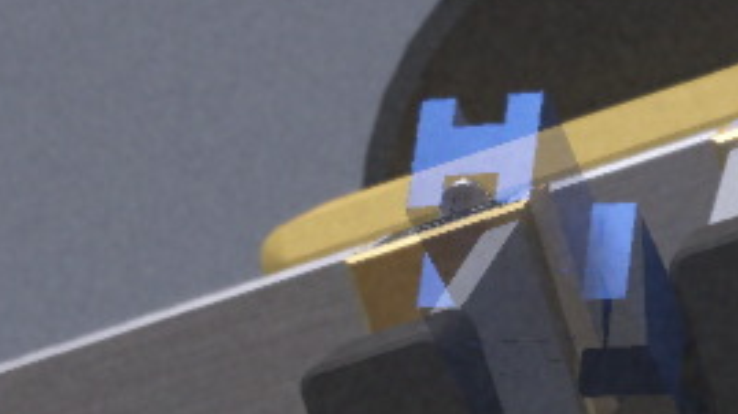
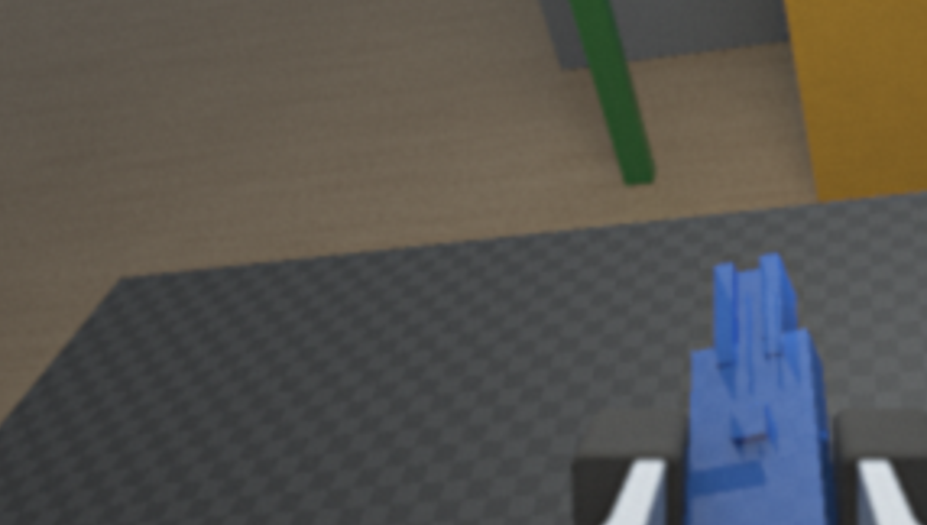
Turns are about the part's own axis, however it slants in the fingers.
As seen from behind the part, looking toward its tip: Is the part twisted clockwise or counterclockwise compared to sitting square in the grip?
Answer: Counterclockwise
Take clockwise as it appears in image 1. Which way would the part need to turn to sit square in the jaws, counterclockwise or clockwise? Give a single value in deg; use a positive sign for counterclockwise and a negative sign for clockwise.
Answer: 16
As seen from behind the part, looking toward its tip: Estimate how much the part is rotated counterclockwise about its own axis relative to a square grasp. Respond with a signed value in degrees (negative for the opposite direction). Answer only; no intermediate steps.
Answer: 16
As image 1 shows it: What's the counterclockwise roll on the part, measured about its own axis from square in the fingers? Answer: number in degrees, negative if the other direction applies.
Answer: -16
